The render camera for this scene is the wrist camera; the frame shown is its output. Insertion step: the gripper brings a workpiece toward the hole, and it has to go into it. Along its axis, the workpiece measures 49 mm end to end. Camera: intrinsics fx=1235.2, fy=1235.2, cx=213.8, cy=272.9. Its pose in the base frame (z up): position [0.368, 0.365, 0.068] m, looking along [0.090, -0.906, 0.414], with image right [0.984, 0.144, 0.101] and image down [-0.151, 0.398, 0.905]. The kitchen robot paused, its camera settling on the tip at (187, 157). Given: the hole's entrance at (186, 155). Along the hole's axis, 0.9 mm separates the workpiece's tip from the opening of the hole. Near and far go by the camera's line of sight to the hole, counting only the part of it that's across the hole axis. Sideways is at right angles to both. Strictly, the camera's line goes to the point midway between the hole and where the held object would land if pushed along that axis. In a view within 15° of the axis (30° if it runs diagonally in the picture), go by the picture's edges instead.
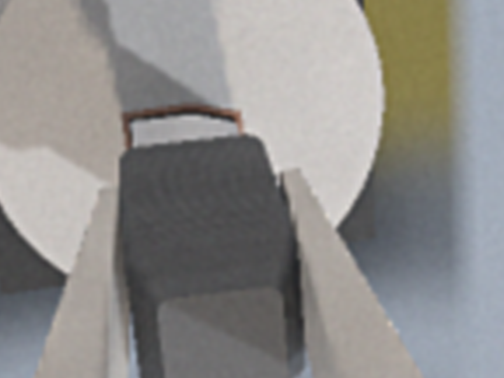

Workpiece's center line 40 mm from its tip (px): (215, 303)
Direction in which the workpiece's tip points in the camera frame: [-0.09, -0.47, 0.88]
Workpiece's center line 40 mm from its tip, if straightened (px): (234, 276)
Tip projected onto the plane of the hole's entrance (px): (186, 155)

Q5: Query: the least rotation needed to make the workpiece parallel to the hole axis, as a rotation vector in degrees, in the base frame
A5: [-4, 0, -3]

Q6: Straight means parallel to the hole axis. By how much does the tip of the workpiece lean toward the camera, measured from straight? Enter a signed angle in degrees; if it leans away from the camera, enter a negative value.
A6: 3°

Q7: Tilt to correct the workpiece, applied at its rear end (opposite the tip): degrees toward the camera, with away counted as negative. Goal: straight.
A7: 3°

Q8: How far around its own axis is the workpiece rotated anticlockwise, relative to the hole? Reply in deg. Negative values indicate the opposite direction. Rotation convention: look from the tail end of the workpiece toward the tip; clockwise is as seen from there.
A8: 0

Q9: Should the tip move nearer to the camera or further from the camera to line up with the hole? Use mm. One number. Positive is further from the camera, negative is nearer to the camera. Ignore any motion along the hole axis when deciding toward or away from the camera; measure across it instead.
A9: 0.0

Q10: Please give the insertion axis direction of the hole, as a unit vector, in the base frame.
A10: [0.00, -1.00, 0.00]

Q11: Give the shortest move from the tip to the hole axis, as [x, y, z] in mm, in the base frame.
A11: [0.0, 0.0, 0.0]
